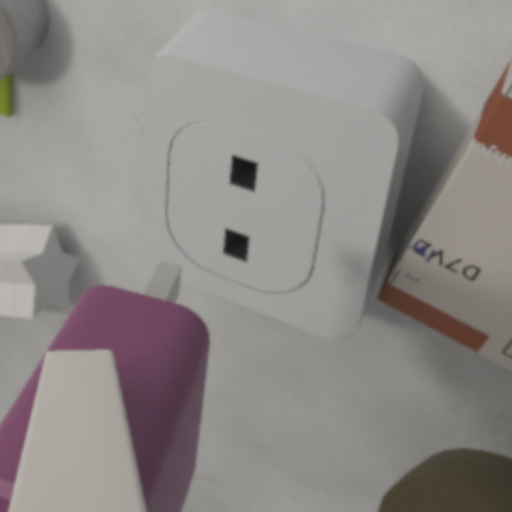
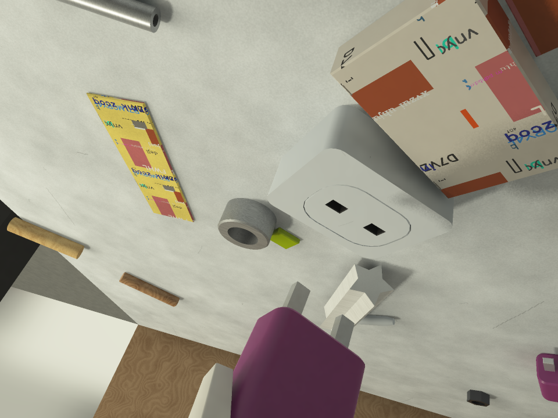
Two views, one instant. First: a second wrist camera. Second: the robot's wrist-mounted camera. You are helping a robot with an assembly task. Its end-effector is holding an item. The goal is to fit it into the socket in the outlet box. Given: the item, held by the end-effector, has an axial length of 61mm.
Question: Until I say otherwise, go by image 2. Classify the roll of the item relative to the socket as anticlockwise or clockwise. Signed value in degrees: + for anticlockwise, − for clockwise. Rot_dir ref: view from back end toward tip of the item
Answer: 1
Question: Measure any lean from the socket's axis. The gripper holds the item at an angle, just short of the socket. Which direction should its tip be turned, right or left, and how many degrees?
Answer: Left, 4 degrees
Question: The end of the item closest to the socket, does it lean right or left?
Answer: It leans right.
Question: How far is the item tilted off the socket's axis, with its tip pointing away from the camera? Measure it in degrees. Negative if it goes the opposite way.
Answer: 13
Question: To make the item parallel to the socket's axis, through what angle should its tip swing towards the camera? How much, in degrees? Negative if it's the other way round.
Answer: 13
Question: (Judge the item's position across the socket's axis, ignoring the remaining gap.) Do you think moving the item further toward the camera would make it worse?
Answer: Yes
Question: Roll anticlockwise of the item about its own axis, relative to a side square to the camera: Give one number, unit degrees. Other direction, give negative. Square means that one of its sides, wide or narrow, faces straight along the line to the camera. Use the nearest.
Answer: -27
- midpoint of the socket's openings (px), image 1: (239, 210)
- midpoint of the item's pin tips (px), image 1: (166, 325)
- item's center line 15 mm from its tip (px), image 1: (142, 376)
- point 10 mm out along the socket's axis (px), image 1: (223, 236)
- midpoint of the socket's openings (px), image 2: (355, 218)
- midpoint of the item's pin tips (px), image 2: (323, 303)
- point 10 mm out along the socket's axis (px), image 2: (351, 237)
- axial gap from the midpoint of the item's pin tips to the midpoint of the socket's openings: 45 mm
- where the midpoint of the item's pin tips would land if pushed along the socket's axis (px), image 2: (346, 209)
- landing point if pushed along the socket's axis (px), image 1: (251, 189)
